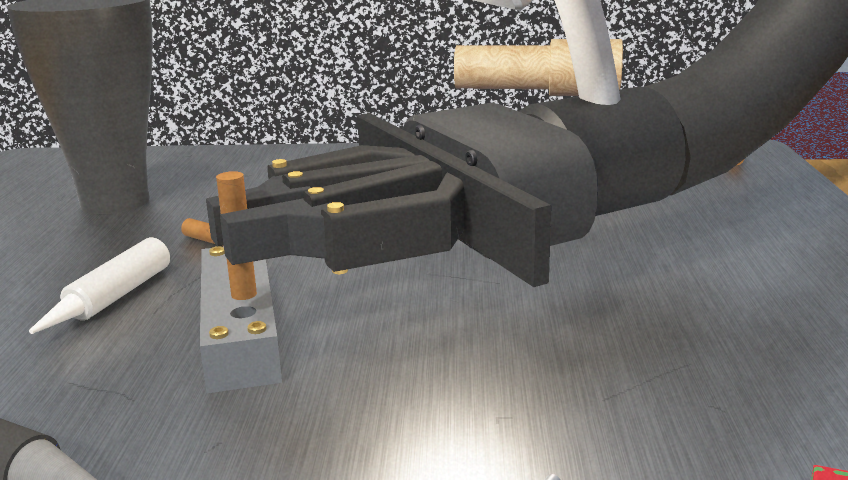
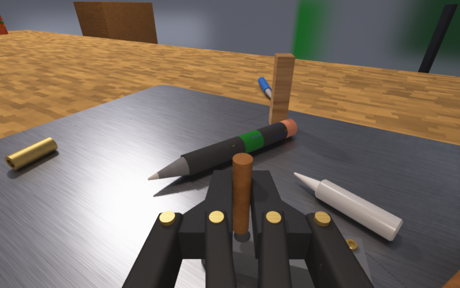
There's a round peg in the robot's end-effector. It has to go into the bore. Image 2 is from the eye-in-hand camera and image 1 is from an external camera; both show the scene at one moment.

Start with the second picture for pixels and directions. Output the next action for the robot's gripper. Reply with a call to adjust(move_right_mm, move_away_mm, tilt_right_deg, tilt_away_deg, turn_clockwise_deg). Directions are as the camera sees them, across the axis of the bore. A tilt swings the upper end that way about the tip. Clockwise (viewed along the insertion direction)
adjust(1.0, 0.7, 0, 0, 0)

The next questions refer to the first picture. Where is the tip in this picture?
(244, 294)

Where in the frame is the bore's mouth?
(243, 312)

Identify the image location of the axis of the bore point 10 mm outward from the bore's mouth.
(239, 282)

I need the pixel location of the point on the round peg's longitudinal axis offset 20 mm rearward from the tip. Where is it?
(236, 233)

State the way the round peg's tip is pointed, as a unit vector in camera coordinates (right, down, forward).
[0.03, 0.92, 0.39]

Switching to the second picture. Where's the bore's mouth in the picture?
(242, 235)

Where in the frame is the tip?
(240, 227)

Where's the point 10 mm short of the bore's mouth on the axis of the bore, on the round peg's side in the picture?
(242, 220)

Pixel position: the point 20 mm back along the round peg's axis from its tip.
(241, 194)

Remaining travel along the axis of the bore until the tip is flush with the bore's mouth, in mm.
6 mm

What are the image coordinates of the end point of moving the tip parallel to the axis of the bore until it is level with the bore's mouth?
(239, 236)

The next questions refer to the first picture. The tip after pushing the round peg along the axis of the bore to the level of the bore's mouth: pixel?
(246, 313)

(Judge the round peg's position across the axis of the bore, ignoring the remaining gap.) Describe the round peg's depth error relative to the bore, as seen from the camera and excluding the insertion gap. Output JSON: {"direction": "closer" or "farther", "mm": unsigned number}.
{"direction": "closer", "mm": 1}

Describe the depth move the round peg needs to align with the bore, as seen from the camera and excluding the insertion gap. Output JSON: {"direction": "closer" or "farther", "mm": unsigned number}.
{"direction": "farther", "mm": 1}
